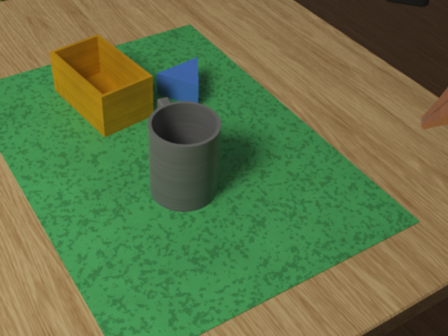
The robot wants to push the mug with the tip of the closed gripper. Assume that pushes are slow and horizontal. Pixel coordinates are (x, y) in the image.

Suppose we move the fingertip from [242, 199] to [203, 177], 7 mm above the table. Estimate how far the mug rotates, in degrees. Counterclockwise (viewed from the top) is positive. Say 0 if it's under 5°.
10
